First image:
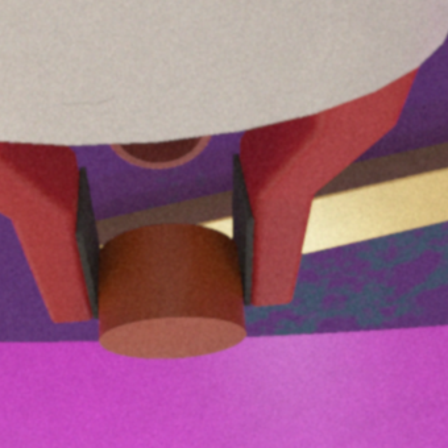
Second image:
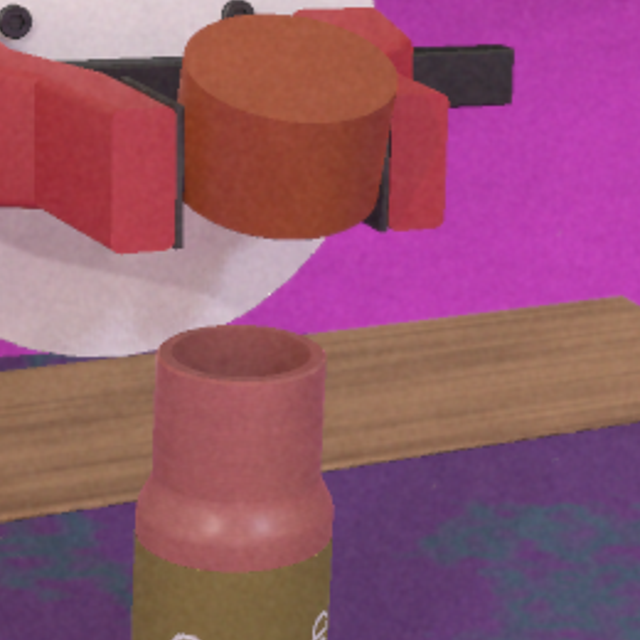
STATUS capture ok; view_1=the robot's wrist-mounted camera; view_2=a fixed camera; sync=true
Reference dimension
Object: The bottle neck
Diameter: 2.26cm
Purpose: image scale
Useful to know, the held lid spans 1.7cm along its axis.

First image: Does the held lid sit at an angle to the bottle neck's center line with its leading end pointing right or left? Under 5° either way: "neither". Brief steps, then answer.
Leading end at [168, 253]
10 mm back along its center line: [170, 303]
If it were straight, that would be at [171, 295]
The difference has a component of 1.3 px left
At about 5.51 px/mm, that's 1.3 / 5.51 = 0.2 mm
Its tail end leans asin(0.2 / 10) = 1° that way, so its leading end points right
Answer: neither
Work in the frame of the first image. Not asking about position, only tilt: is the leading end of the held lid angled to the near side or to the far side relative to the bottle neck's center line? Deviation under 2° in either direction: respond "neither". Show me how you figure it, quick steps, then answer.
If it were straight, the held lid would be seen about 49° from end-on
It's seen about 66° from end-on
Its tail end leans 66 - 49 = 17° to the far side, so its leading end points to the near side
Answer: near side
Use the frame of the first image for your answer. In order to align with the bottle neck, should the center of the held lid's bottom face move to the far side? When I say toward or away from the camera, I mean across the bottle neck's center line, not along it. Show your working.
The first image: leading end at [168, 253], bottle neck at [159, 129]
The second image: leading end at [273, 182], bottle neck at [241, 352]
Let g be the gap along the axis, d the offset away from the first image's camera, and s the offset to the right in the first image
s ≈ -0.2 mm
In the first image it looks 23.4 mm out along the axis: 0.62 g + 0.78 d = 23.4
In the second image it looks 21.5 mm out along the axis: 0.94 g - 0.32 d + 0.13 s = 21.5
Solving: g = 26.1 mm, d = 9.3 mm
Answer: no
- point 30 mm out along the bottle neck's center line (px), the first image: [168, 236]
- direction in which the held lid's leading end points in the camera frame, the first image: [-0.04, -0.89, 0.44]
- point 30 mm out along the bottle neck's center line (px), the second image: [250, 134]
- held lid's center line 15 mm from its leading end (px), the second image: [289, 81]
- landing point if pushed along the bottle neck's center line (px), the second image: [265, 375]
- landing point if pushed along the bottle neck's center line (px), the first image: [161, 162]
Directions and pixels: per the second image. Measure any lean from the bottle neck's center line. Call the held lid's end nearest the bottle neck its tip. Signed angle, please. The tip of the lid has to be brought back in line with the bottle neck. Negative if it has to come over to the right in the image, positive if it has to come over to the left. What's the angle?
-5°
